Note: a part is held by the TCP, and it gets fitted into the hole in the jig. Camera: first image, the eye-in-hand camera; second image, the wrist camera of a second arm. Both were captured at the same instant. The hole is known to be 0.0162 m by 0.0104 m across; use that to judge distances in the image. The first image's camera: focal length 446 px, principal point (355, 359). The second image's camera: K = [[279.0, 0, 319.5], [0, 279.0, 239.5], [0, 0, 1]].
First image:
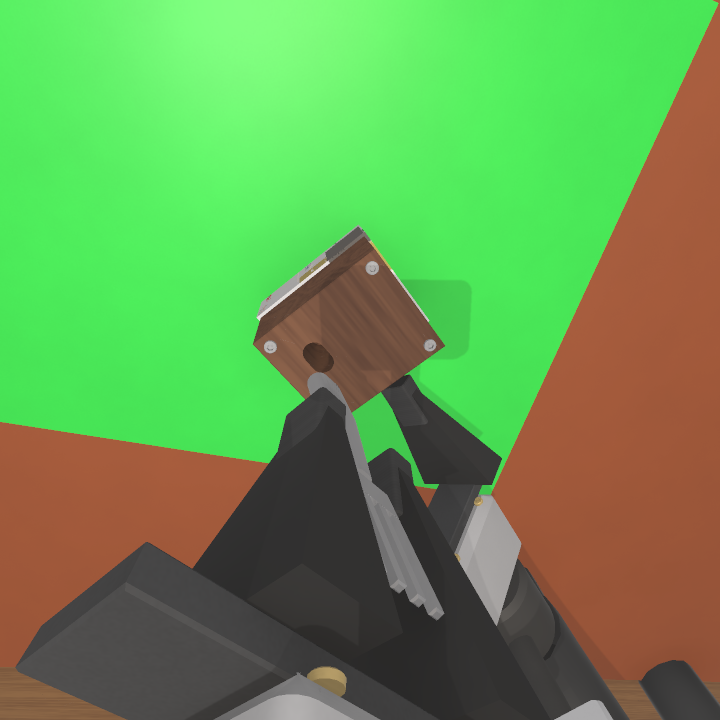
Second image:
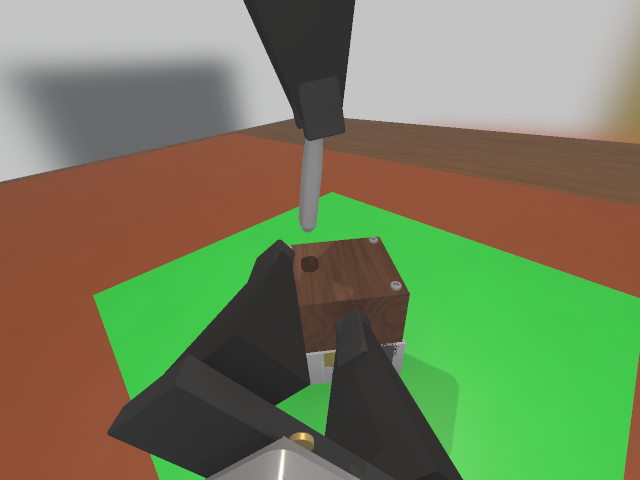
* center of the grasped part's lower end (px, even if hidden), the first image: (322, 384)
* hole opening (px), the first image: (318, 357)
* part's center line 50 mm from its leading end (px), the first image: (345, 441)
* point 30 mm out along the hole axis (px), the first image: (320, 387)
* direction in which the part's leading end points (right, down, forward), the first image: [-0.21, -0.29, 0.93]
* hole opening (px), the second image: (309, 263)
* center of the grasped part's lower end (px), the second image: (306, 228)
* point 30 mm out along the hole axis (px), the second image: (305, 219)
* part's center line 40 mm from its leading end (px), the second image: (313, 153)
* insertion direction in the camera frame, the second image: [0.05, 0.85, 0.53]
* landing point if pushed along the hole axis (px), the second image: (309, 265)
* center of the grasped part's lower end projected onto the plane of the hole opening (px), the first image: (320, 359)
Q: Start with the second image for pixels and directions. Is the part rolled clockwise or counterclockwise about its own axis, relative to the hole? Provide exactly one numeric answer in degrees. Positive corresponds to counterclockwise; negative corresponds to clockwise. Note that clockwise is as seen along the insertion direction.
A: +6
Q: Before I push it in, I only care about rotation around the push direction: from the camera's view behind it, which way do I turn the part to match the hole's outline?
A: Clockwise
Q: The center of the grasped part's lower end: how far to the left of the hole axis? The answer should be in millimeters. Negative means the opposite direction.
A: -0.1
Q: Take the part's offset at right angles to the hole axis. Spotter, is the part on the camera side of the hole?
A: Yes
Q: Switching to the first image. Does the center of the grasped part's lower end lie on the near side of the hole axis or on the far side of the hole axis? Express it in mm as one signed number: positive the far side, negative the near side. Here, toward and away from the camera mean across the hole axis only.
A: +1.0
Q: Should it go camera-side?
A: Yes.
